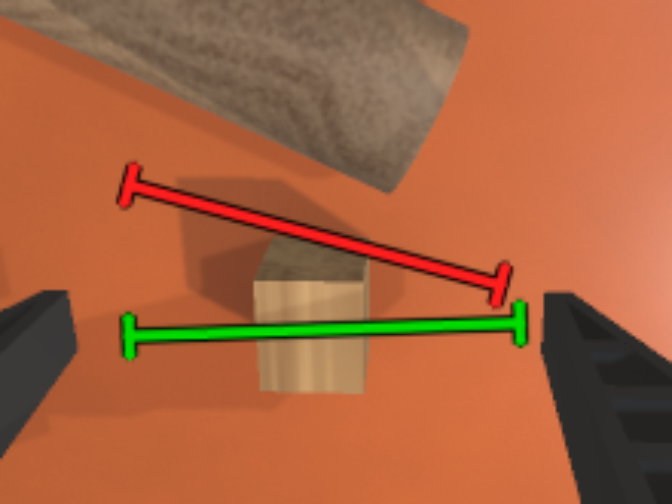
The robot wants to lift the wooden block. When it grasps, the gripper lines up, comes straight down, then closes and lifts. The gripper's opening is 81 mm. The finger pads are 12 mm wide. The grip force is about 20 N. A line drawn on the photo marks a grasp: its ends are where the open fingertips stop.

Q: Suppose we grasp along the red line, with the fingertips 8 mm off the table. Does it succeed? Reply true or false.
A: false
